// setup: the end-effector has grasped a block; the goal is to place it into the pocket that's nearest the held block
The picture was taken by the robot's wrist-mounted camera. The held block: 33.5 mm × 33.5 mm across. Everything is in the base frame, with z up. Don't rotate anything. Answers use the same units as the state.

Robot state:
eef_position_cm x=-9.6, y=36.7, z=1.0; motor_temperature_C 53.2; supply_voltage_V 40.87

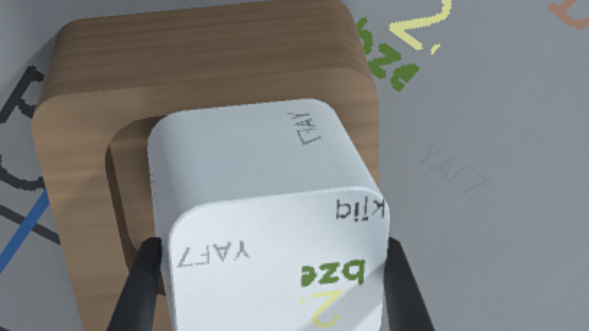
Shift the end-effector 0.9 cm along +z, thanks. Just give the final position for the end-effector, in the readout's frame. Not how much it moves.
x=-9.6, y=36.7, z=1.9

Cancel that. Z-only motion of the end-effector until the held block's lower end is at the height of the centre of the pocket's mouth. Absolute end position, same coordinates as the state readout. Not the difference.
x=-9.6, y=36.7, z=0.7

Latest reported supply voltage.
40.87 V
